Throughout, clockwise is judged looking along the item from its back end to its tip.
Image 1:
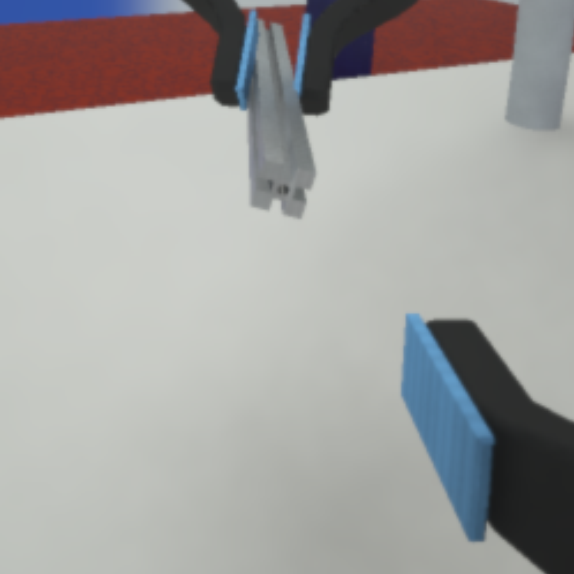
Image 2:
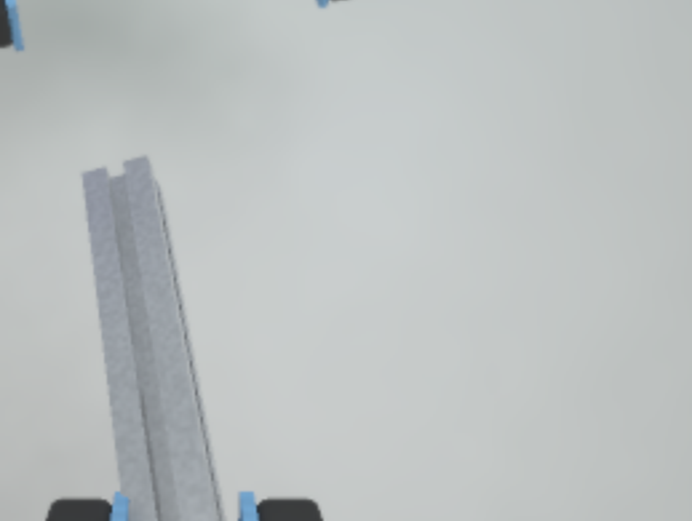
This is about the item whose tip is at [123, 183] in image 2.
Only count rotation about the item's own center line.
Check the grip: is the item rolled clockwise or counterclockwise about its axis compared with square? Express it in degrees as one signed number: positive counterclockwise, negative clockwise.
12
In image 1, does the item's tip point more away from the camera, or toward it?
Toward
